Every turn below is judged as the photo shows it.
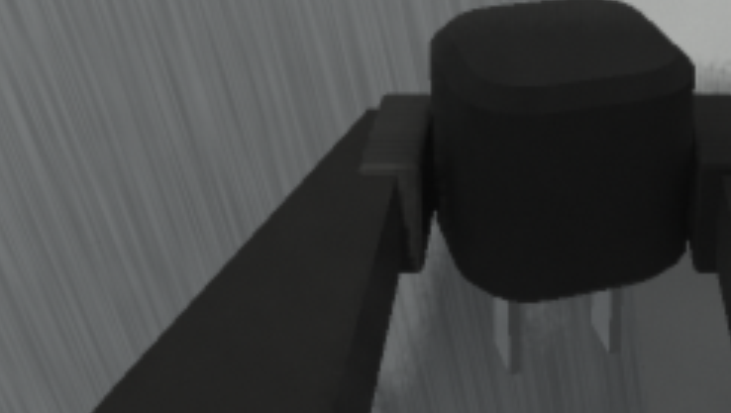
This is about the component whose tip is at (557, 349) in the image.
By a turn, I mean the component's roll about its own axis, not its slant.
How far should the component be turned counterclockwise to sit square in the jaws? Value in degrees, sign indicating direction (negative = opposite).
-18.1
